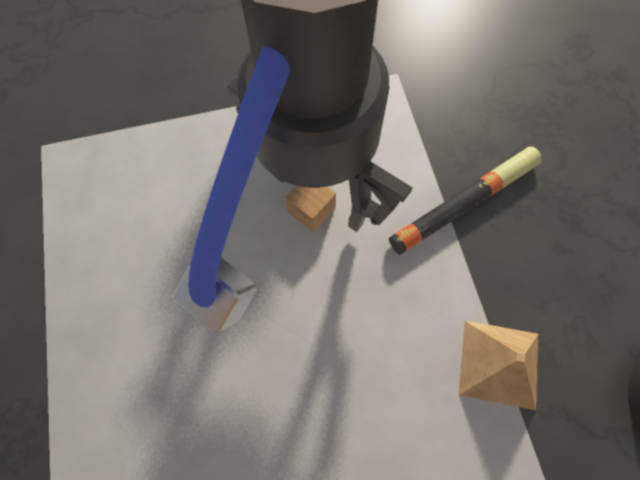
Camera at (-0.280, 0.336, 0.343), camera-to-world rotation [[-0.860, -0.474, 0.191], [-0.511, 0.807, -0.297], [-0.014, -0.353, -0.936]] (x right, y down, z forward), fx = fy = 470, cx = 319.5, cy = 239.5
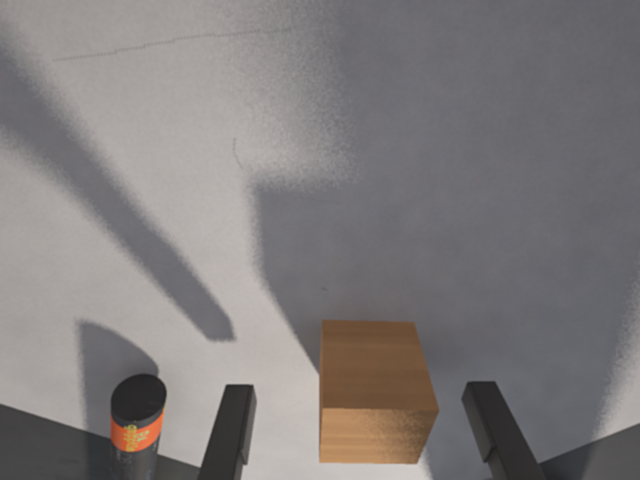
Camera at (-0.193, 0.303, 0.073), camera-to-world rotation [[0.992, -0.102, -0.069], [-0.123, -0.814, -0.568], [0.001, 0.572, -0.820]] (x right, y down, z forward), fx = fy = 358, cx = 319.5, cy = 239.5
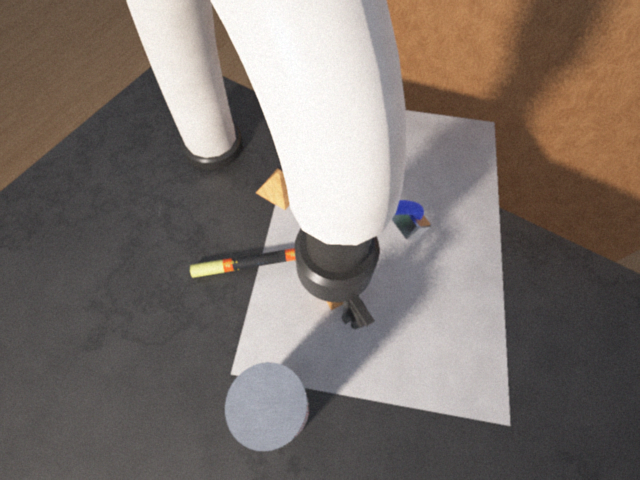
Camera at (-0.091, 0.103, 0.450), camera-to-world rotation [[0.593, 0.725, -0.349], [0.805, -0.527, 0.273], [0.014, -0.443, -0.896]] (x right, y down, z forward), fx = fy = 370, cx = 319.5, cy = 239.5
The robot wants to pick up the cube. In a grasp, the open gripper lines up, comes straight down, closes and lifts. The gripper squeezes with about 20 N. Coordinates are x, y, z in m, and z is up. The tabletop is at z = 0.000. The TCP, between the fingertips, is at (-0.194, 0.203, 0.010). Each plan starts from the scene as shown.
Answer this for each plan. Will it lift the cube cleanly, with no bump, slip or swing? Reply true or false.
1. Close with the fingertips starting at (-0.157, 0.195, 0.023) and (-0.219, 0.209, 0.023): true
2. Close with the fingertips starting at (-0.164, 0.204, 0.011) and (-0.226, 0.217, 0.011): true
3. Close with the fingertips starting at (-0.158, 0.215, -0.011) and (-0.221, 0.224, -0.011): false
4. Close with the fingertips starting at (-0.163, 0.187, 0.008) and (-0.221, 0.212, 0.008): true
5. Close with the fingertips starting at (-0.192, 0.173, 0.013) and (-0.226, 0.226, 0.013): false
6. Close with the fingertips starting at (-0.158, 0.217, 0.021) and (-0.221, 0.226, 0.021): true
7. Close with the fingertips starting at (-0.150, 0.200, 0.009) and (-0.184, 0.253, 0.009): false
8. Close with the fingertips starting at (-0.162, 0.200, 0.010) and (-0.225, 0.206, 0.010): true
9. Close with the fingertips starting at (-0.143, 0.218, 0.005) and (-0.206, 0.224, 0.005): false
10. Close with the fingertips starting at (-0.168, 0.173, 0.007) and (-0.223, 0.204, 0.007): false
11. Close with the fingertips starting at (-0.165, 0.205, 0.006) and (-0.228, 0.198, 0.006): true
